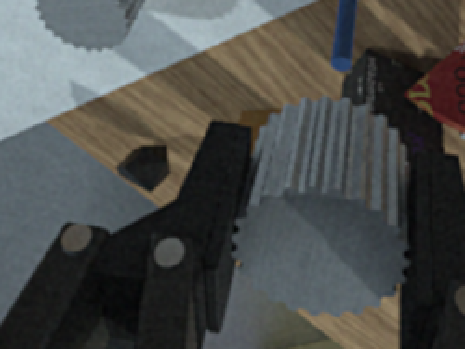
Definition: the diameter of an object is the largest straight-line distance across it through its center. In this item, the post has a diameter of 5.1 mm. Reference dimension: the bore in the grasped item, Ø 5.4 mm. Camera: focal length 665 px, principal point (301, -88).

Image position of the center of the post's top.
(340, 64)
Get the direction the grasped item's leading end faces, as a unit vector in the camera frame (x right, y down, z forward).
[0.13, -0.39, 0.91]
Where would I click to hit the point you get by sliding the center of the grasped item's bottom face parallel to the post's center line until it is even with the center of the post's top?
(342, 54)
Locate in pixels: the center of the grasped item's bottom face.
(330, 157)
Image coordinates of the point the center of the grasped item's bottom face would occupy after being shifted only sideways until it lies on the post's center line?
(328, 167)
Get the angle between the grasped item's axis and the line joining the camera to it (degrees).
43.5
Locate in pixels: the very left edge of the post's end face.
(330, 63)
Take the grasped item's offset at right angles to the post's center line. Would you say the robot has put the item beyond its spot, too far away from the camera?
No
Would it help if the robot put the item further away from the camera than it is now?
Yes
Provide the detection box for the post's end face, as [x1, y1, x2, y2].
[330, 57, 351, 71]
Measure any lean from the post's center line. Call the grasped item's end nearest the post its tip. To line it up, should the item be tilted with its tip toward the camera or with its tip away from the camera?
Tilt it 10.6° with its tip toward the camera.
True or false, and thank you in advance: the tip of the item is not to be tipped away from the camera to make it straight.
True
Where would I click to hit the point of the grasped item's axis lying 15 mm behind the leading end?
(323, 215)
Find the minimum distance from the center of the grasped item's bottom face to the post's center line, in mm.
4
